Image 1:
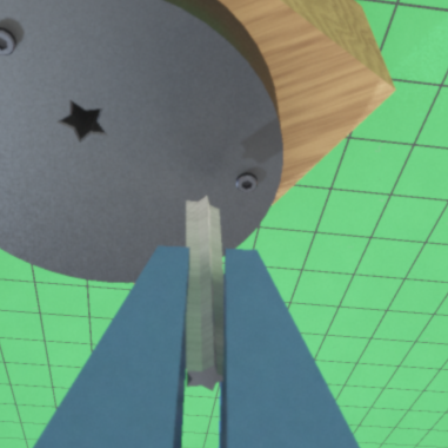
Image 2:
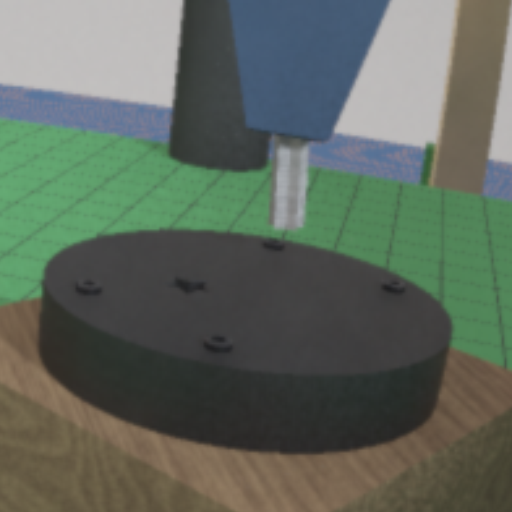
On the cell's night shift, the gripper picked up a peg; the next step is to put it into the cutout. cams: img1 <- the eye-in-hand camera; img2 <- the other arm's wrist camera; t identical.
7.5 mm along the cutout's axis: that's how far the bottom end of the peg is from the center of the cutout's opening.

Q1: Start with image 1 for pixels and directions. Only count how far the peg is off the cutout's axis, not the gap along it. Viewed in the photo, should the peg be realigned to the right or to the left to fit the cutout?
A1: Left
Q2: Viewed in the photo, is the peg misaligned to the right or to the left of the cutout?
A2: Right
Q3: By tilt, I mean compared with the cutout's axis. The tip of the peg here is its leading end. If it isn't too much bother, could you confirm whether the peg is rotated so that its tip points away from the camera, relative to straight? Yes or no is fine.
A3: Yes
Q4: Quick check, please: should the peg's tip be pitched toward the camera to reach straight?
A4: Yes
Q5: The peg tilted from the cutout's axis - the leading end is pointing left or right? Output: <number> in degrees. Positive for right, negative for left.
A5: -1.5
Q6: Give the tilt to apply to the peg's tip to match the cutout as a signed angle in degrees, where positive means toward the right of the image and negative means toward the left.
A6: +1.5°
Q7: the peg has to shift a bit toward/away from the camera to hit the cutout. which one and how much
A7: toward, 11.8 mm
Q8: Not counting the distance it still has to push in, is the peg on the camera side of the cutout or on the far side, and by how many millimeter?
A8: On the far side, 11.8 mm.
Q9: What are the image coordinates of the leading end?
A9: (201, 209)
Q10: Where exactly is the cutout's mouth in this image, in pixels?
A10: (83, 122)
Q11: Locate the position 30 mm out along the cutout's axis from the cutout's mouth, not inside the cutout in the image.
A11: (53, 225)
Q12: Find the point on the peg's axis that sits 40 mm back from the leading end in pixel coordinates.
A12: (205, 364)
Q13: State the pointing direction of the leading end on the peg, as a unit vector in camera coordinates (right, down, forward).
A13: [-0.04, -0.67, 0.74]
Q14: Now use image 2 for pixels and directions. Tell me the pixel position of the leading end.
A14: (285, 226)
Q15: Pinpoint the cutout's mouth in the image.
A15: (189, 284)
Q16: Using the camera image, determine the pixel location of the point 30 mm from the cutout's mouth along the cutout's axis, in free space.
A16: (207, 129)
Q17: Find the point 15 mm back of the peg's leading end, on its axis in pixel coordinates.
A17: (290, 154)
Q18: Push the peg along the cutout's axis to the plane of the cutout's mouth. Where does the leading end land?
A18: (280, 261)
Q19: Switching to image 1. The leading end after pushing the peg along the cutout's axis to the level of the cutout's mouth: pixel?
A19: (201, 186)
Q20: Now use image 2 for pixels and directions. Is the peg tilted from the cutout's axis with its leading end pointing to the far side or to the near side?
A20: Near side
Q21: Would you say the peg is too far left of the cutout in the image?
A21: No
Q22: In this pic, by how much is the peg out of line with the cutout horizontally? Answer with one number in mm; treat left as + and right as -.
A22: -17.3 mm
